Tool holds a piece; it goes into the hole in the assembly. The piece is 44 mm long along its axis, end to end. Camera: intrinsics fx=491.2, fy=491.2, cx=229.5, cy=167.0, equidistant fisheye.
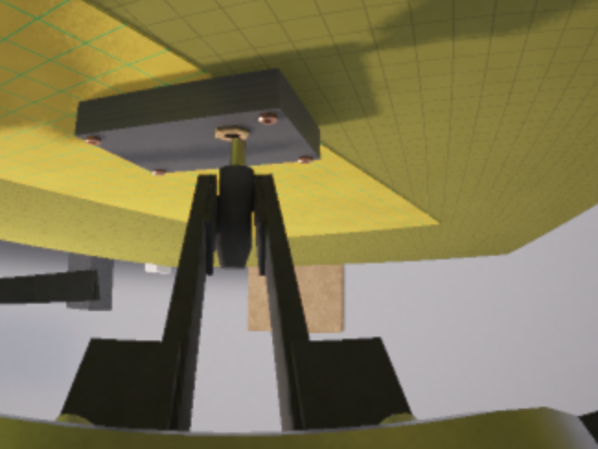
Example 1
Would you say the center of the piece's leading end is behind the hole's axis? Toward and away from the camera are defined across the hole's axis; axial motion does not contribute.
no

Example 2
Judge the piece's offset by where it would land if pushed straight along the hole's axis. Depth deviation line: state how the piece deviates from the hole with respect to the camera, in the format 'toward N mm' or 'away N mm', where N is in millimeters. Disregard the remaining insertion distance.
toward 5.7 mm

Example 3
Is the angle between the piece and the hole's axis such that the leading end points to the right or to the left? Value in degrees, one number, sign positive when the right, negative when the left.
+1.6

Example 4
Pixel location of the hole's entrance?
(232, 135)

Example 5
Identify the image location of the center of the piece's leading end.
(238, 140)

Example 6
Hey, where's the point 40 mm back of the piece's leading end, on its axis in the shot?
(232, 257)

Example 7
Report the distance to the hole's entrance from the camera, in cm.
17.4 cm

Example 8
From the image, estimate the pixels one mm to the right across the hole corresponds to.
2.8

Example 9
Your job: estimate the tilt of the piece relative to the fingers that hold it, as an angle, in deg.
54.0 degrees

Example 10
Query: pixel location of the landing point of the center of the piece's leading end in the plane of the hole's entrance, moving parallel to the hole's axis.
(238, 130)

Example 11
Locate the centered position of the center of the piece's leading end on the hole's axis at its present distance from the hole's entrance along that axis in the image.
(232, 145)
